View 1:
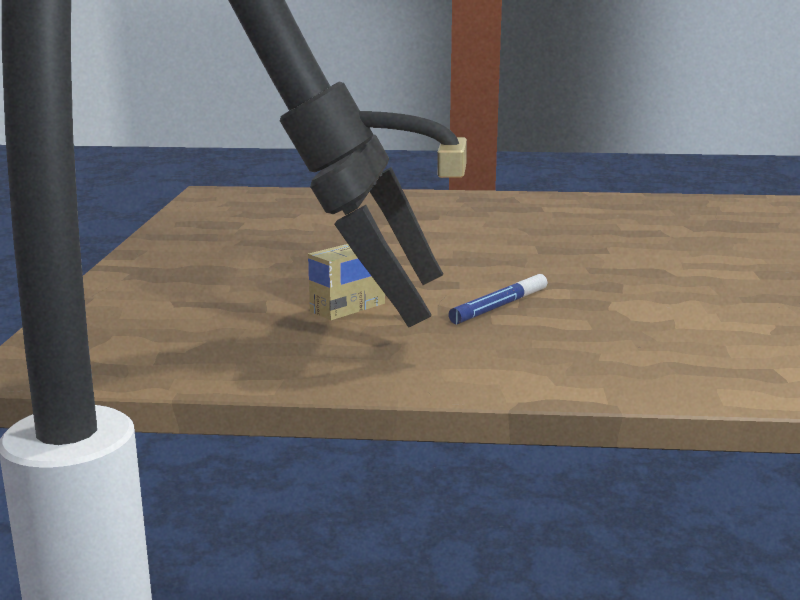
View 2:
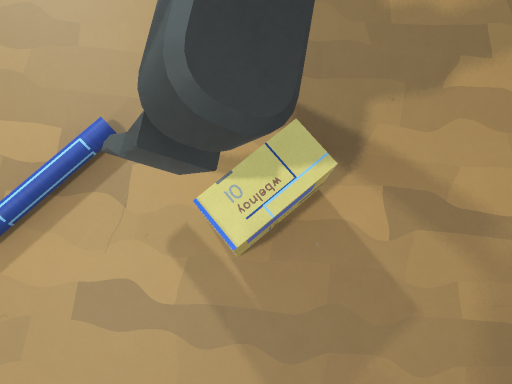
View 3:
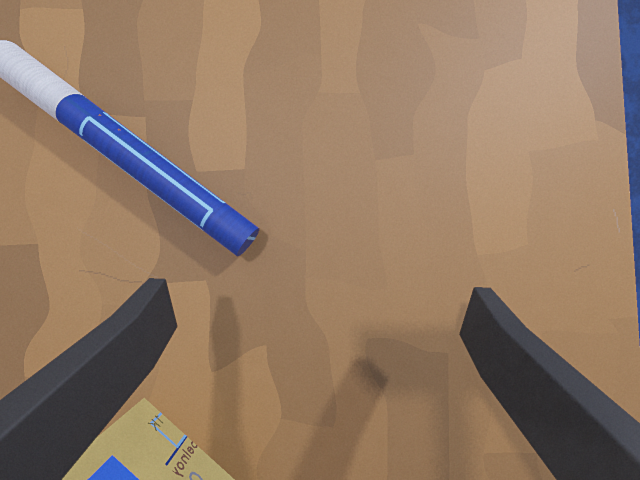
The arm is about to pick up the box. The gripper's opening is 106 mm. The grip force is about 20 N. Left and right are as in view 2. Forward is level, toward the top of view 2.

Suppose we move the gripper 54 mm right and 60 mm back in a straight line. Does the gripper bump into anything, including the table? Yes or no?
Yes
